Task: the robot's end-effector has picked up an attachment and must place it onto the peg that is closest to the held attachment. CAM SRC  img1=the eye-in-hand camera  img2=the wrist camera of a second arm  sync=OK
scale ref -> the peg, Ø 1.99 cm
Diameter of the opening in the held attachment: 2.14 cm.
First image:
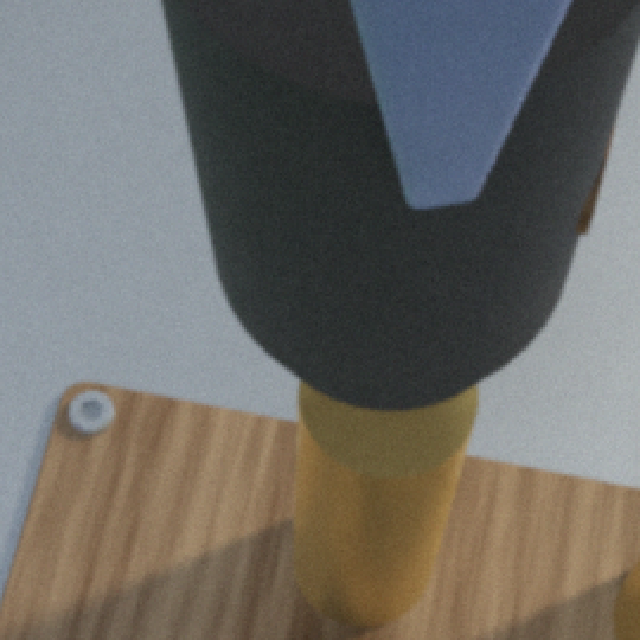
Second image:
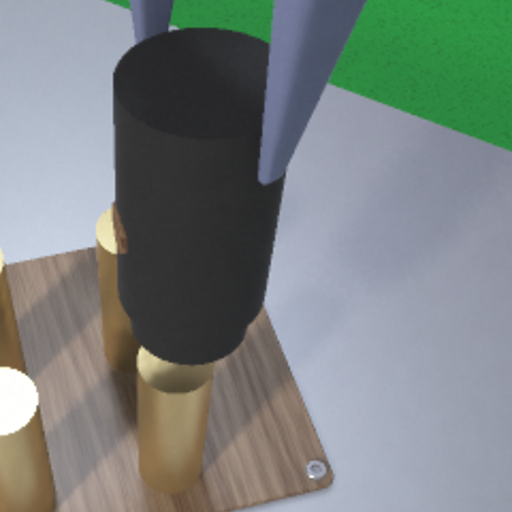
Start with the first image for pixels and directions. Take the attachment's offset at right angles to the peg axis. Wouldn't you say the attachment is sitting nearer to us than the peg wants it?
No

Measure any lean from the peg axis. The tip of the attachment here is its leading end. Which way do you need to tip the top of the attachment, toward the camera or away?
away

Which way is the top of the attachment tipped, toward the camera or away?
toward

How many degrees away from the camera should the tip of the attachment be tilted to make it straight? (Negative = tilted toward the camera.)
-5.0°

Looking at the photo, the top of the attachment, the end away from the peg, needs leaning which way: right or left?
right

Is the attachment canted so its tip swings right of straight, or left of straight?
Right

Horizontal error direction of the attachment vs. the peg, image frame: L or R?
L

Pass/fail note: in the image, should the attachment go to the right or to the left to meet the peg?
To the right
